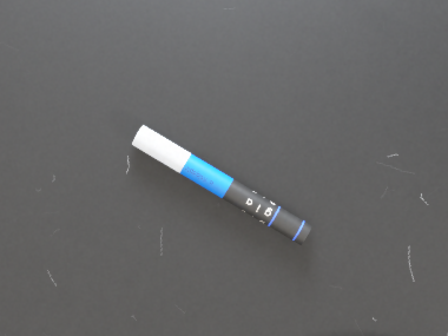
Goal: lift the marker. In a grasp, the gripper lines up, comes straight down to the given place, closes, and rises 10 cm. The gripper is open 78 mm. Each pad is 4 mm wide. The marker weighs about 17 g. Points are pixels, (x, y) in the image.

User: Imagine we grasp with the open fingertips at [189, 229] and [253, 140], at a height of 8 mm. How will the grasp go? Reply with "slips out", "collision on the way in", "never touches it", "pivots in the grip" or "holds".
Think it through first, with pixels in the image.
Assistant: Way in: clear.
The fingers overlap it by 8 mm from their tips.
Width at the pads: 15 mm
Once gripped, the pads press on it about 5° from head-on.
Weight: about 17 g
Center of mass: [221, 184], 0 mm horizontally from the middle of where it's gripped
The pads can hold that.
Answer: holds
